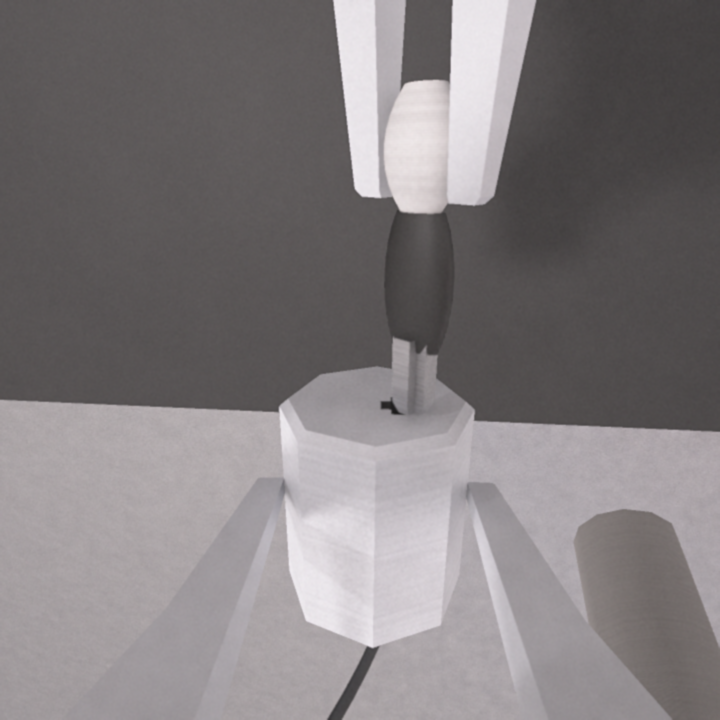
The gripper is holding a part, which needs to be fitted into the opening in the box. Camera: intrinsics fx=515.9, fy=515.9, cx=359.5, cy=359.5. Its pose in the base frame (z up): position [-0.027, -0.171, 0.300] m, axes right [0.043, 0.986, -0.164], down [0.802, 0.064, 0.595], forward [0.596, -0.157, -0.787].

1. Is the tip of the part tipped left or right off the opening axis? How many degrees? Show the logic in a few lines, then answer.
Tip at [412, 409]
50 mm back along its center line: [422, 179]
If it were straight, that would be at [422, 179]
The difference has a component of 0.2 px left
At about 5.17 px/mm, that's 0.2 / 5.17 = 0.0 mm
Its rear end leans asin(0.0 / 50) = 0° that way
So: 0°

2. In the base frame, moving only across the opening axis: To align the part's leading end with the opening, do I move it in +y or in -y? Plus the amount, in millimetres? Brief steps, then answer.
Move right ≈ -2.8 mm, along [0.02, 1.00, -0.07]
Move away from the camera ≈ 5.4 mm, along [0.26, -0.07, -0.96]
y: -2.8 × 1.0 + 5.4 × -0.07 = -3.2 mm
So: -y, 3.2 mm

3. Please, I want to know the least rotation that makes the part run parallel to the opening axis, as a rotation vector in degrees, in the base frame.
[0, 1, 0]

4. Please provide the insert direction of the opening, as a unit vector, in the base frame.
[0.96, 0.00, 0.26]

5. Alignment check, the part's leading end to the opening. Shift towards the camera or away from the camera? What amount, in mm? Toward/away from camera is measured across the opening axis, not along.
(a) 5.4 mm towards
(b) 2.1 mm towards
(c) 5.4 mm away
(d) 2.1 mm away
c

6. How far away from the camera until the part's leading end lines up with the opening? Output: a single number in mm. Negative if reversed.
5.4

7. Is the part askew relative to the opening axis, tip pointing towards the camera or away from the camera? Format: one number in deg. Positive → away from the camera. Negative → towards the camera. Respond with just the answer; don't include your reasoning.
-1

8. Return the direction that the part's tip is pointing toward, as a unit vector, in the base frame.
[0.96, 0.00, 0.28]

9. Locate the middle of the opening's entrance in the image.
[400, 405]

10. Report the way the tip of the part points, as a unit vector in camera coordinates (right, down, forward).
[0.00, 0.94, 0.35]

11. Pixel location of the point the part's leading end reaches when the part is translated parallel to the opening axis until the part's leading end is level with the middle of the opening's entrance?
[411, 416]
